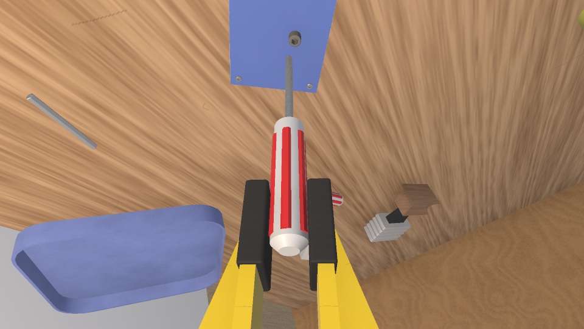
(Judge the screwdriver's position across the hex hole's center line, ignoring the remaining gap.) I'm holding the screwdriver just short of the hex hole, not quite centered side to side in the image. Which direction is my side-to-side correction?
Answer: Rightward.
